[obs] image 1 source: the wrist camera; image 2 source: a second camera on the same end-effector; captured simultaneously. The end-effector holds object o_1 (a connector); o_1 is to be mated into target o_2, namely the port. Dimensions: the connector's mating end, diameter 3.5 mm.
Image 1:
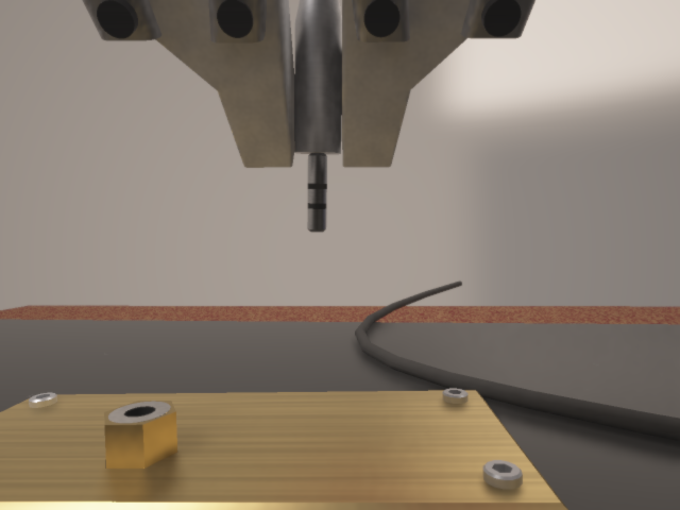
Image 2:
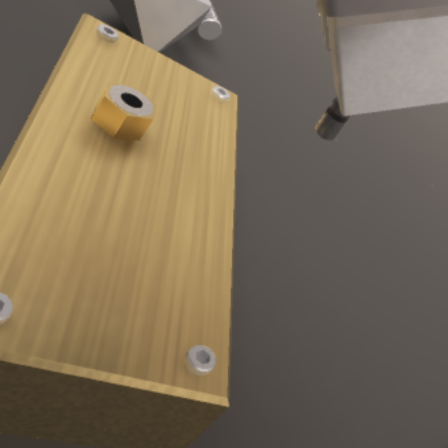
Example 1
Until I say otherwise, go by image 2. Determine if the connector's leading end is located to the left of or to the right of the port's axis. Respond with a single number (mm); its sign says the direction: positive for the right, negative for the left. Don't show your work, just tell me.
28.0
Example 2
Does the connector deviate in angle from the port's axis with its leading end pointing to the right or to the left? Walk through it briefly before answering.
Leading end at [323, 134]
10 mm back along its center line: [356, 86]
If it were straight, that would be at [362, 88]
The difference has a component of 7.0 px to the left
At about 6.7 px/mm, that's 7.0 / 6.7 = 1.0 mm
Its back end leans asin(1.0 / 10) = 6° that way, so its leading end points to the right
So: Right
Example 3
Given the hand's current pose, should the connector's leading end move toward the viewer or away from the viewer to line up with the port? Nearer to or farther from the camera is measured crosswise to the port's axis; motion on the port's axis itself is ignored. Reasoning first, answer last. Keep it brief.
Image 2: leading end at [323, 134], port at [131, 100]
Image 1: leading end at [316, 231], port at [140, 411]
Let g be the gap along the axis, d the offset away from image 2's camera, and s the offset to the right in image 2
s ≈ 28.0 mm
In image 2 it looks 10.1 mm out along the axis: 0.84 g + 0.53 d - 0.08 s = 10.1
In image 1 it looks 30.6 mm across the axis (right is positive): -0.74 d + 0.68 s = 30.6
Solving: g = 24.5 mm, d = -15.6 mm
So: Away
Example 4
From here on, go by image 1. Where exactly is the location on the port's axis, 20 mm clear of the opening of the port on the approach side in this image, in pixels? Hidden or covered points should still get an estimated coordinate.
[134, 266]
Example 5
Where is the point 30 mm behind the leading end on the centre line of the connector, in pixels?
[318, 58]
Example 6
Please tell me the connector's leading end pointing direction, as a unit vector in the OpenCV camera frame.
[-0.02, 0.99, 0.16]
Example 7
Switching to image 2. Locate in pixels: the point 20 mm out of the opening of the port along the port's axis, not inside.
[185, 15]
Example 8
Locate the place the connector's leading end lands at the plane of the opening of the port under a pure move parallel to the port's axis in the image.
[242, 231]
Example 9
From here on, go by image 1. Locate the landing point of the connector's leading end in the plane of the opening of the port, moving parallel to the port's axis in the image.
[320, 364]
